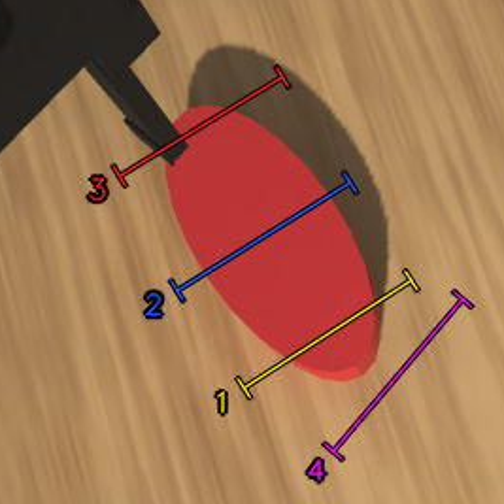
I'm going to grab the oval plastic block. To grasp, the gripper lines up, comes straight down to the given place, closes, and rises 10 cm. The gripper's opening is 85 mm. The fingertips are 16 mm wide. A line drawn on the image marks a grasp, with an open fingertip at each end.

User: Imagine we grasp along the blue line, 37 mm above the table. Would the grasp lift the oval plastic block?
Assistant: No.
